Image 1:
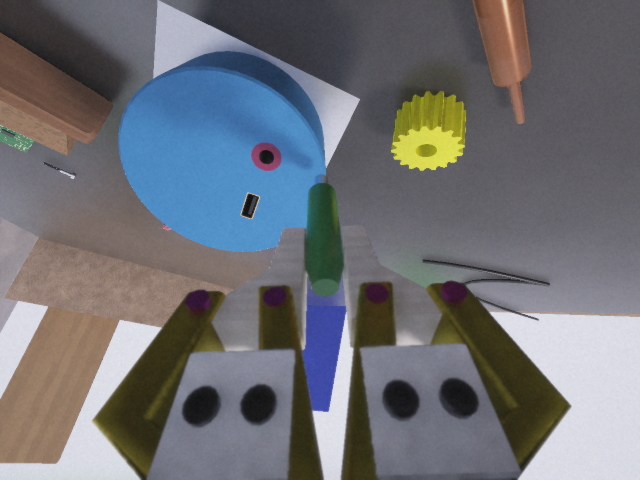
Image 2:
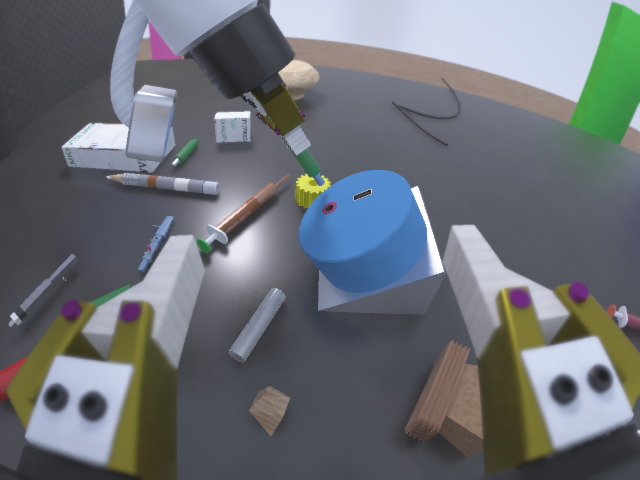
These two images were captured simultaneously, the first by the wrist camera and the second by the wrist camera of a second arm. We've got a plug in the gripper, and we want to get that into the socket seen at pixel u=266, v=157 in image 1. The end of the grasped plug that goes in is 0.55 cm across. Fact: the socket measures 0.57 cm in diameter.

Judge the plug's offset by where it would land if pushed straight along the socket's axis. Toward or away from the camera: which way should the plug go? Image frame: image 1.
Toward the camera

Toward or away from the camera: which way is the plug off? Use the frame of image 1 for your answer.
Away from the camera
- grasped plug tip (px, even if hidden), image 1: (321, 179)
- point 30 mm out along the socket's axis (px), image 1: (253, 201)
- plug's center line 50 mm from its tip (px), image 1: (325, 282)
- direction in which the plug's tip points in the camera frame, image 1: [-0.02, -0.64, 0.77]
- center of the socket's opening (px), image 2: (329, 208)
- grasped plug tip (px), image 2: (322, 184)
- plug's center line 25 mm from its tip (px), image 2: (304, 157)
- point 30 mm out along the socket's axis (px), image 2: (307, 175)
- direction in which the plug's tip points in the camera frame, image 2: [0.48, 0.63, 0.61]
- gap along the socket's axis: 6.3 mm
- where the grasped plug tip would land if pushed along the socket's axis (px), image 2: (326, 190)
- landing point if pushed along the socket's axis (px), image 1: (321, 171)
